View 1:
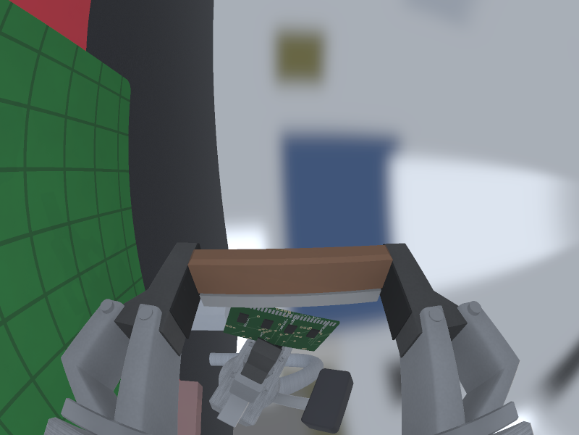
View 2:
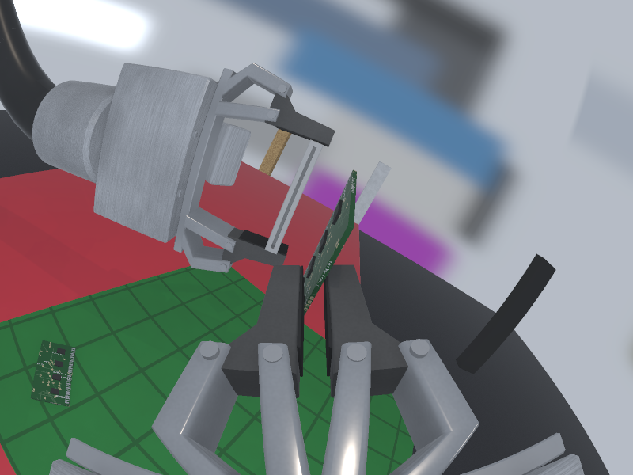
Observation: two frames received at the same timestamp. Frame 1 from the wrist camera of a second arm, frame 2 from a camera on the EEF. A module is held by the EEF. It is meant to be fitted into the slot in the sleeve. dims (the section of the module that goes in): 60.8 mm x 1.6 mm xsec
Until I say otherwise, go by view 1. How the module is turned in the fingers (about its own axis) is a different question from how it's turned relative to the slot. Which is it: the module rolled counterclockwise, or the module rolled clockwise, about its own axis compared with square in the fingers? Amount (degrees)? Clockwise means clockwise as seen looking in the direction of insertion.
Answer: 19 degrees clockwise
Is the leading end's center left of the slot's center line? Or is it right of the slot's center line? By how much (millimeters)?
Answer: 0.5 mm left
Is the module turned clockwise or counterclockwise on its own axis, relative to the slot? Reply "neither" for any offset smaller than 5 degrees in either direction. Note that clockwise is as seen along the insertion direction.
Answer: neither
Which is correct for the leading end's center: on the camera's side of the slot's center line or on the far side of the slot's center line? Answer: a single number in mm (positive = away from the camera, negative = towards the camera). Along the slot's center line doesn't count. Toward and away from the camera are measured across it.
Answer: +18.0
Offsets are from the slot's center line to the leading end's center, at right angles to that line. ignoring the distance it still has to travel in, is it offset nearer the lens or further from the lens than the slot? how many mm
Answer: further from the lens, 18.0 mm
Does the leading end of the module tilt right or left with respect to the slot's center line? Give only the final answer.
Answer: right
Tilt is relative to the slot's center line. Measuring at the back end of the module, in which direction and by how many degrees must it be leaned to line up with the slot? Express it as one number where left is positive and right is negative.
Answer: -20°
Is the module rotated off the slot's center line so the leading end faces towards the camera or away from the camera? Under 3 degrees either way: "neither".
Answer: neither
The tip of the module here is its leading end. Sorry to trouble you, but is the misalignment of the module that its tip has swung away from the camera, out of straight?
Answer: Yes
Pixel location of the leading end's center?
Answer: (289, 311)
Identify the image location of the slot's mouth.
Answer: (290, 299)
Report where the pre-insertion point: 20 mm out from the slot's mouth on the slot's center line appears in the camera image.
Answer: (290, 326)
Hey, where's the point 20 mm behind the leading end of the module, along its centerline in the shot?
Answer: (278, 330)
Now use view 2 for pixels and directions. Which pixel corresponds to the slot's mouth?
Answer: (292, 199)
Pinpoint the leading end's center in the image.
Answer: (325, 231)
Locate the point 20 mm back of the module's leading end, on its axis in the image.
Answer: (319, 264)
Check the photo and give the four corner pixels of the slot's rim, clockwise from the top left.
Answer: (312, 147), (316, 149), (274, 247), (270, 246)
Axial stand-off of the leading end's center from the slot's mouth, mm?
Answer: 34.3 mm
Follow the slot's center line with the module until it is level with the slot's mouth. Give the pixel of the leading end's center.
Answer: (322, 212)
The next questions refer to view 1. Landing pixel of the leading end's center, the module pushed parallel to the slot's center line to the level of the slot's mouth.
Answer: (289, 266)
